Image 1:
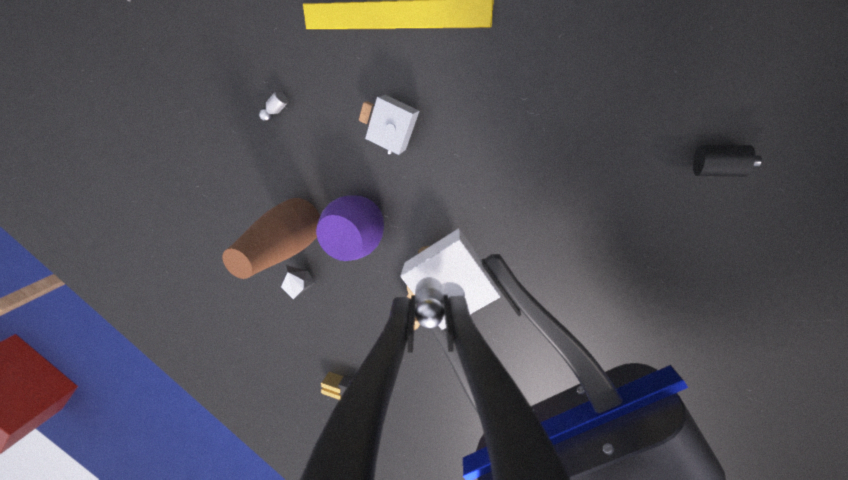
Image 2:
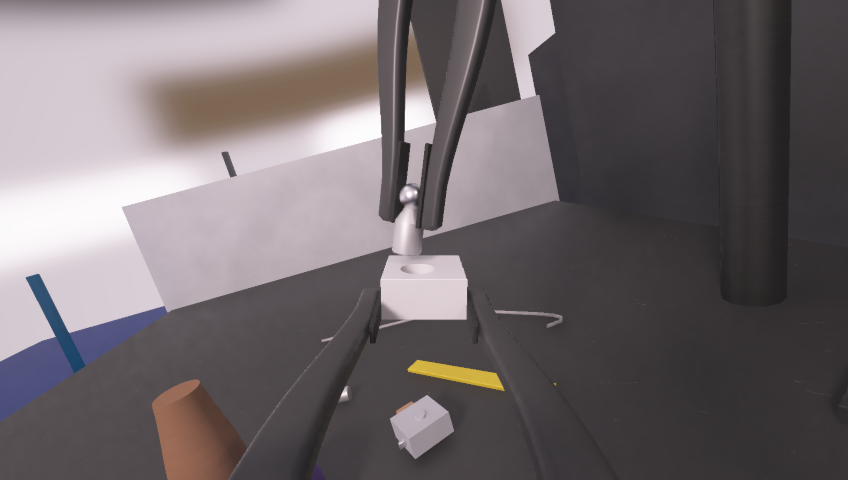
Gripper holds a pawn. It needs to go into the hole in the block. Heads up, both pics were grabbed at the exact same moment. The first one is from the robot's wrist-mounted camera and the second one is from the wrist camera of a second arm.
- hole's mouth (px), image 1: [450, 295]
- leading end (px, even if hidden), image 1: [429, 289]
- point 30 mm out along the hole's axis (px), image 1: [449, 332]
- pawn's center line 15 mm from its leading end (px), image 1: [429, 303]
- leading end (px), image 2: [406, 252]
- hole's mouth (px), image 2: [417, 268]
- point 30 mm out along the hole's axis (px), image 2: [417, 194]
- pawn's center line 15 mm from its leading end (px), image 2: [410, 217]
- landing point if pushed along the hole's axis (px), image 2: [406, 262]
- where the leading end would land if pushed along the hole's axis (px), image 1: [429, 285]
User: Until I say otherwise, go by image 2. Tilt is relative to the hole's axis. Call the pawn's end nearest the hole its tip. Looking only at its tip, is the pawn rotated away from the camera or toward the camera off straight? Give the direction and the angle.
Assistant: Toward the camera, 2°
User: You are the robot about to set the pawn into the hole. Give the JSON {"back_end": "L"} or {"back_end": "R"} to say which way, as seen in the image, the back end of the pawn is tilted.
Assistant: {"back_end": "R"}
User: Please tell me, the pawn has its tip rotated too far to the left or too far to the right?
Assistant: Too far to the left.
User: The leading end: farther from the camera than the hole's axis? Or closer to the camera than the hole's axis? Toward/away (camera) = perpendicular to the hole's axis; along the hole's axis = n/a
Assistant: farther
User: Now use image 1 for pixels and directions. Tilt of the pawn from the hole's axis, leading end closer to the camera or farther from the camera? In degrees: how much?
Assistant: 6 degrees farther
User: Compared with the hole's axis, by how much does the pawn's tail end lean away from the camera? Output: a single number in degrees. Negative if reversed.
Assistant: -6
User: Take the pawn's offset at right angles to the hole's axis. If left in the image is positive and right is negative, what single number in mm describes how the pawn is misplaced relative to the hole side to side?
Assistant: +9.6 mm
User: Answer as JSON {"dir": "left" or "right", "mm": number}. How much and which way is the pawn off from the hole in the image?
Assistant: {"dir": "left", "mm": 9.6}
